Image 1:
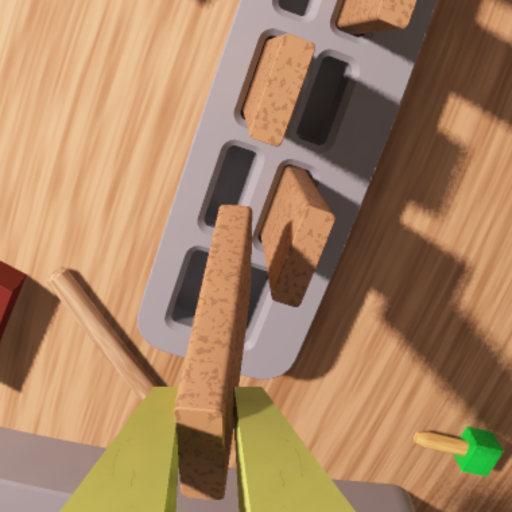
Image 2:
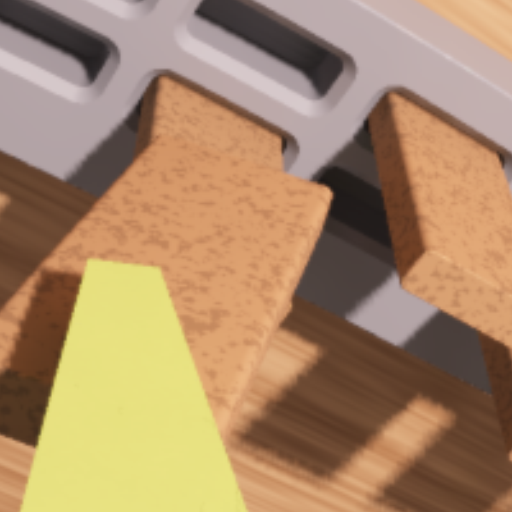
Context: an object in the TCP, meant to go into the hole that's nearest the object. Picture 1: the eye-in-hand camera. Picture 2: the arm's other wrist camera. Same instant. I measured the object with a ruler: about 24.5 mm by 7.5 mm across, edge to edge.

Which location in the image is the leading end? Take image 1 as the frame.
[235, 250]
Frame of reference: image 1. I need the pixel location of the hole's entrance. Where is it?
[230, 190]
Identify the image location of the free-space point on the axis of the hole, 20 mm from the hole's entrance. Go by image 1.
[230, 207]
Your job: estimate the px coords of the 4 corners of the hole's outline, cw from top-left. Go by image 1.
[229, 144], [260, 154], [231, 235], [201, 225]
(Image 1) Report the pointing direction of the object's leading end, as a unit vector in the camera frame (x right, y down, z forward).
[0.13, -0.56, 0.82]
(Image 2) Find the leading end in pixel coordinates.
[238, 184]
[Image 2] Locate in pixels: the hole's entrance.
[266, 51]
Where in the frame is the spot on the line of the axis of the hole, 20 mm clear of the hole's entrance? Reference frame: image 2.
[269, 106]
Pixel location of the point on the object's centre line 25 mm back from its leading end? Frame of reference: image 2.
[185, 263]
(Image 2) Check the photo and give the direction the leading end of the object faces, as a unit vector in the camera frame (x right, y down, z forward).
[0.27, -0.53, 0.80]
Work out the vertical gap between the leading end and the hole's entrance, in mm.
42.6 mm
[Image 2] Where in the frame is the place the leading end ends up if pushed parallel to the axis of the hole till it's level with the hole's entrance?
[238, 51]
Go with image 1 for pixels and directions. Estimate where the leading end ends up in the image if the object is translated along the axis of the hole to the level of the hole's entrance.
[234, 205]
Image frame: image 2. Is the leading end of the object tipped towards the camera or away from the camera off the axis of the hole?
away
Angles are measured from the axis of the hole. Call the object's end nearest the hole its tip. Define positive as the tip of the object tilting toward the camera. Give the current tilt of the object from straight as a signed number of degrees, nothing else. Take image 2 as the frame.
-9.5
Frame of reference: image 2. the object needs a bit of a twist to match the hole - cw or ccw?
cw
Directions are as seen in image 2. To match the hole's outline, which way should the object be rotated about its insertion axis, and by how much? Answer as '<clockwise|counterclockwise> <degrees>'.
clockwise 18.2
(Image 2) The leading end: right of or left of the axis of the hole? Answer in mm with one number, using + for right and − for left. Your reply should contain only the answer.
-4.6
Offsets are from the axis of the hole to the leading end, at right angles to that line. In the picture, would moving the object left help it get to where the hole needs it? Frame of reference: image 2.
No
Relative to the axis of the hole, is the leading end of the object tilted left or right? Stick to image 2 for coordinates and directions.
right
